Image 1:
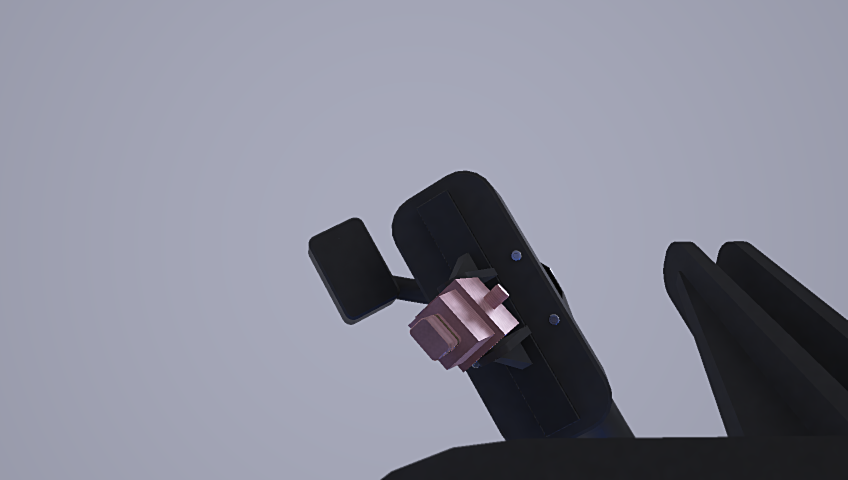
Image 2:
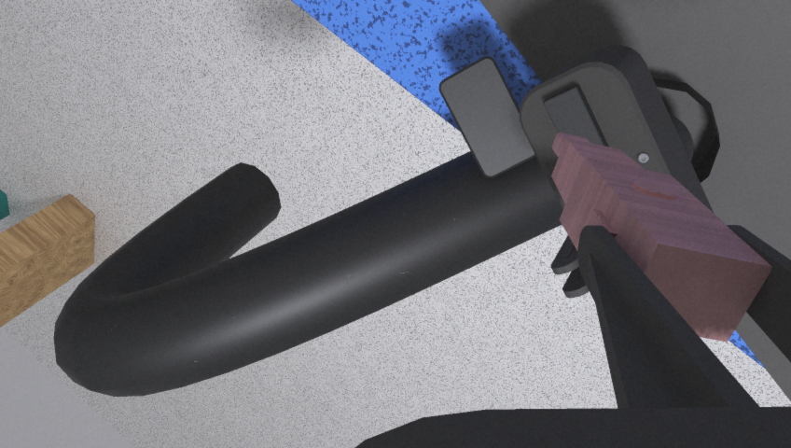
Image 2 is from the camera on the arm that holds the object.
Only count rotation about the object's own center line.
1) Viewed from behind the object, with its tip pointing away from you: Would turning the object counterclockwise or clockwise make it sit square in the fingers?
counterclockwise
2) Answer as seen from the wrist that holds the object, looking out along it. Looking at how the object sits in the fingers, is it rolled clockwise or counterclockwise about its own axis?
clockwise
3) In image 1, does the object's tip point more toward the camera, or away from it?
toward
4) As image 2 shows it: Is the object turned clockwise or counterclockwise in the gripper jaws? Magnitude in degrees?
12.6° clockwise
